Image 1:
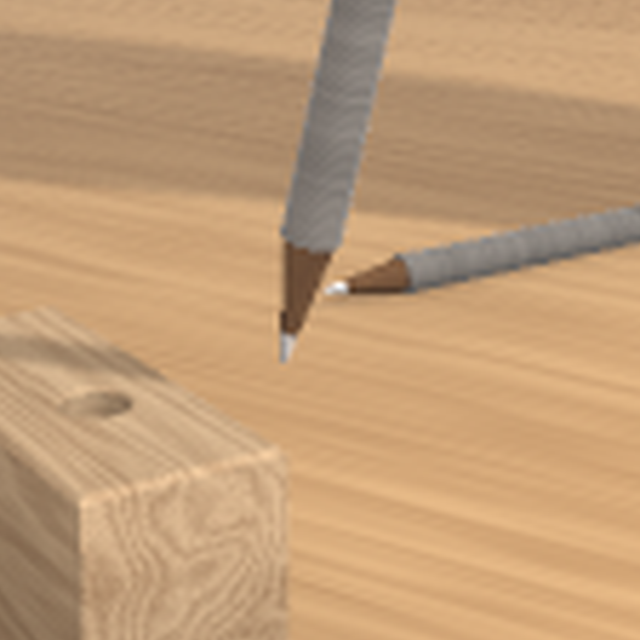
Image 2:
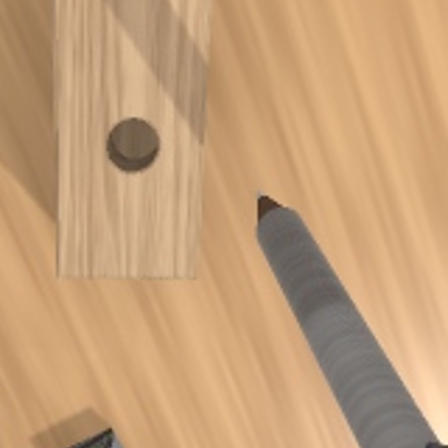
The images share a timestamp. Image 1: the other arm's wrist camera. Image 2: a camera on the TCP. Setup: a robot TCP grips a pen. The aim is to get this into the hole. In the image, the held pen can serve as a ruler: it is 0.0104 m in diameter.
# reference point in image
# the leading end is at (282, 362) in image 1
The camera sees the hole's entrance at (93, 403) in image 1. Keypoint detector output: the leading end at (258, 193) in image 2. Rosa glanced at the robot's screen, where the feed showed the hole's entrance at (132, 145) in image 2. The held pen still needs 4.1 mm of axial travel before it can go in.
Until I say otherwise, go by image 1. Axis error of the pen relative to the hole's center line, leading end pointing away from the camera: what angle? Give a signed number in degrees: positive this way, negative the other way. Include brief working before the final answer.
If it were straight, the pen would be seen about 70° from end-on
It's seen about 66° from end-on
Its rear end leans 70 - 66 = 4° closer to the camera, so its leading end points farther from the camera
Answer: 4
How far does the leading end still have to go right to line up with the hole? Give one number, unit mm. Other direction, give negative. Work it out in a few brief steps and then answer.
Leading end at (282, 362), hole at (93, 403)
Gap along the axis ≈ 4.1 mm
Pushed straight in, it lands at (283, 386)
Its miss has a component of 189.5 px right
Scale that way ≈ 5.96 px/mm
Offset = 189.5 / 5.96 = 31.8 mm
Answer: -31.8
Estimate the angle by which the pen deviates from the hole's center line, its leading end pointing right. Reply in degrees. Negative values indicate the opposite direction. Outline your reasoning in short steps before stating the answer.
Leading end at (282, 362)
50 mm back along its center line: (345, 82)
If it were straight, that would be at (280, 70)
The difference has a component of 62.8 px right
At about 6.14 px/mm, that's 62.8 / 6.14 = 10.2 mm
Its rear end leans asin(10.2 / 50) = 12° that way, so its leading end points left
Answer: -12
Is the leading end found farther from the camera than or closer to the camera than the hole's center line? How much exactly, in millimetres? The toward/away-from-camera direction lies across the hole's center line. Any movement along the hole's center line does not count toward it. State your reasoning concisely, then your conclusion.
Leading end at (282, 362), hole at (93, 403)
Gap along the axis ≈ 4.1 mm
Pushed straight in, it lands at (283, 386)
Its miss has a component of 12.8 px farther from the camera
Scale that way ≈ 2.2 px/mm
Offset = 12.8 / 2.2 = 5.8 mm
Answer: Farther, 5.8 mm
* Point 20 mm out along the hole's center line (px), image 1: (90, 287)
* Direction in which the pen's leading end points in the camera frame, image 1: [-0.20, 0.94, 0.29]
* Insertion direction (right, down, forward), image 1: [0.01, 0.98, 0.22]
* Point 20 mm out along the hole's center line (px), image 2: (128, 158)
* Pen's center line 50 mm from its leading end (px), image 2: (309, 284)
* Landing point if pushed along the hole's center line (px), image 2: (257, 189)
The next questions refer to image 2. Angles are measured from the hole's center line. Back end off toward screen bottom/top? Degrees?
Toward screen bottom, 10°
